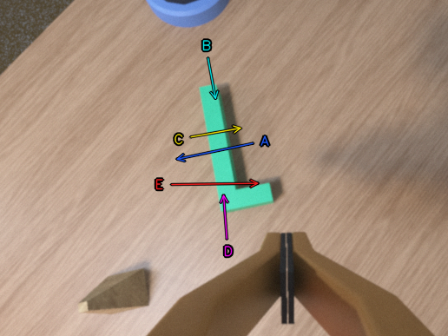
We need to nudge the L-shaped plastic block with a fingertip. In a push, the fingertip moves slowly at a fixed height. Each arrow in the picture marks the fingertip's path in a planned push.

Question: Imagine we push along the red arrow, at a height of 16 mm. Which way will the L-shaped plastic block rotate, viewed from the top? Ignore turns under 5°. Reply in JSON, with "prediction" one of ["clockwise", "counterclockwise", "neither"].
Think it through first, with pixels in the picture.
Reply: The push goes from (171, 184) to (257, 183).
In the picture, it goes mostly right.
The center of mass is at (227, 158).
The push's line passes below the center of mass.
Pushing right, below the center of mass, turns it counterclockwise.
Answer: {"prediction": "counterclockwise"}
